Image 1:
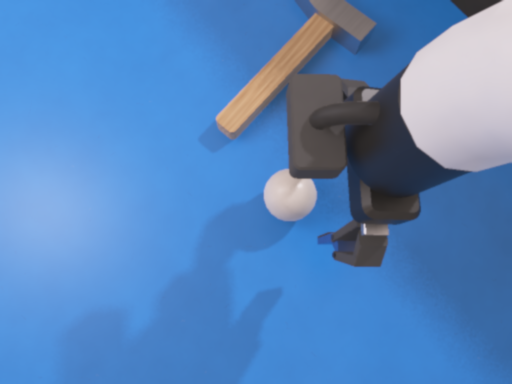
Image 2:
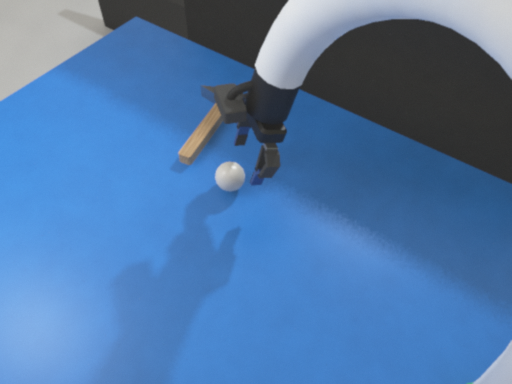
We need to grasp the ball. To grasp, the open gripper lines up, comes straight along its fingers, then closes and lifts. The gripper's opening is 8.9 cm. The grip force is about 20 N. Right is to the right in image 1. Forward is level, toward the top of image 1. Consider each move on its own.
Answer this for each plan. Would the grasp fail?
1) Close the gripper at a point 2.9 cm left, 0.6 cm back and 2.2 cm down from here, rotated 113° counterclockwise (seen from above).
No.
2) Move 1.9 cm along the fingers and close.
Yes.
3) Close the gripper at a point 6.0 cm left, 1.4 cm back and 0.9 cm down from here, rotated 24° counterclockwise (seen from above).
Yes.
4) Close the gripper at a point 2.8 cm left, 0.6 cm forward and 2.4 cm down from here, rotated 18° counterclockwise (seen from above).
No.
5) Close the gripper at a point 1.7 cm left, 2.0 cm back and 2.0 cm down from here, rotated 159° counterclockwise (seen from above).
Yes.
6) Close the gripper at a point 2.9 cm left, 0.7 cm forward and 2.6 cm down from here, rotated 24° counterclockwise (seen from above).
No.
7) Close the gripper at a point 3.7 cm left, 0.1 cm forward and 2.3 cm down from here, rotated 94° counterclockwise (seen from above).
No.
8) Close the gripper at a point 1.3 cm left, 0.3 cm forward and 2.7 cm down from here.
No.
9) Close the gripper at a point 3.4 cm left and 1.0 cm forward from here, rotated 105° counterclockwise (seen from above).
Yes.
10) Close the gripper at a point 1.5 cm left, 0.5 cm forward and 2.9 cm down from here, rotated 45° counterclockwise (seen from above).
No.
